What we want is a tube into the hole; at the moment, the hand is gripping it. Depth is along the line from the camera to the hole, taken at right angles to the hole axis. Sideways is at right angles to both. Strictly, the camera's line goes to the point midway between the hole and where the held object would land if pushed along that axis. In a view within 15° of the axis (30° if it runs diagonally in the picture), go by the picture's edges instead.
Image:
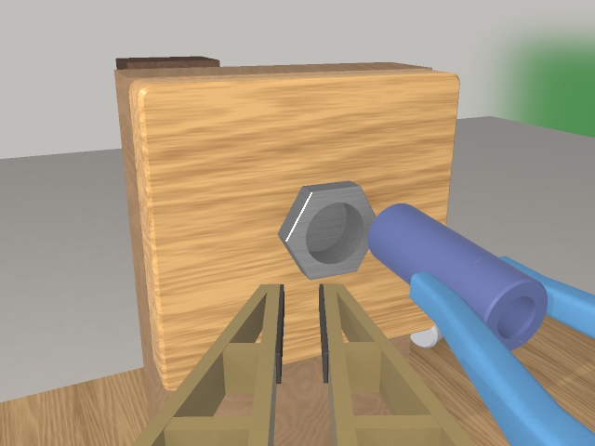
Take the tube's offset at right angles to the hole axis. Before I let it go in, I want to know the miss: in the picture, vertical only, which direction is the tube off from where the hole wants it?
Up
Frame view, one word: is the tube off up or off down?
up
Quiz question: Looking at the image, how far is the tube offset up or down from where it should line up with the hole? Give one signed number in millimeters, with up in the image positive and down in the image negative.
+14.3 mm
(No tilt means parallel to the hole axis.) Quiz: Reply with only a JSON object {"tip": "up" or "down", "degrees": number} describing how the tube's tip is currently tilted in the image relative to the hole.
{"tip": "up", "degrees": 3}
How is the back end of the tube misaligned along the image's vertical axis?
Tilted down
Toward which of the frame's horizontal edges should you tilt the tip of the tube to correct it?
Toward the bottom edge
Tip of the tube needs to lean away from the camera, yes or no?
Yes
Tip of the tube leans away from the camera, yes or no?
No
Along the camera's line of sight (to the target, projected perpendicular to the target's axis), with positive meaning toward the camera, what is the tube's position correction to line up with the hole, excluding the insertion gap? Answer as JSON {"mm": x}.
{"mm": 21.4}
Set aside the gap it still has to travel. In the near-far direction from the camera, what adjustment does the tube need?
Move it nearer the camera.
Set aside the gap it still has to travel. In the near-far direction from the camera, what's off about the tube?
It's too far from the camera.
